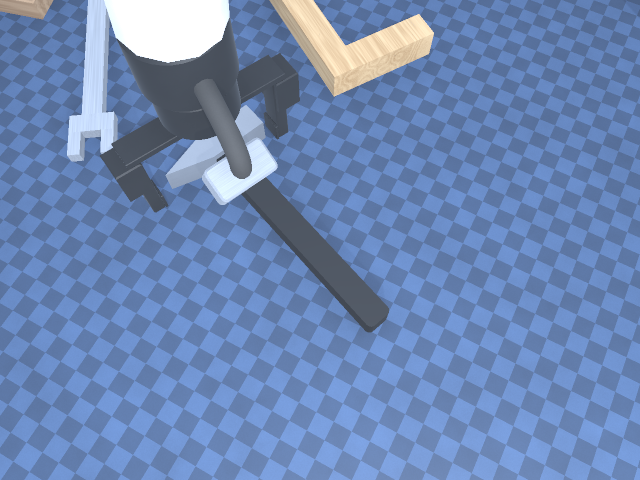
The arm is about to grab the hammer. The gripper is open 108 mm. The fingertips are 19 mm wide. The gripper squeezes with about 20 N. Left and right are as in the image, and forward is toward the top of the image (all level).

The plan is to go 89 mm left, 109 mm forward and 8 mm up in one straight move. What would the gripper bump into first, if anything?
Nothing
